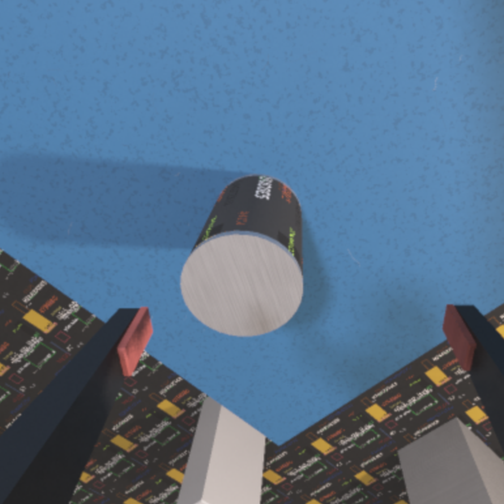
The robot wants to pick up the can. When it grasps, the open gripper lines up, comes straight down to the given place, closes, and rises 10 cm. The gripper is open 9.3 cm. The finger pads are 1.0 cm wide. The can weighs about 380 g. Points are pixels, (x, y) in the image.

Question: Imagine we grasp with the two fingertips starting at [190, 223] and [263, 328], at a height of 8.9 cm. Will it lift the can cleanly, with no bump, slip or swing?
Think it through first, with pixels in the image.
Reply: Way in: clear.
The fingers overlap it by 2.1 cm from their tips.
Width at the pads: 7.1 cm
Once gripped, the pads press on it about 15° from head-on.
Weight: about 380 g
Center of mass: [252, 245], 1.4 cm horizontally from the middle of where it's gripped
The pads can hold that.
Answer: Yes.
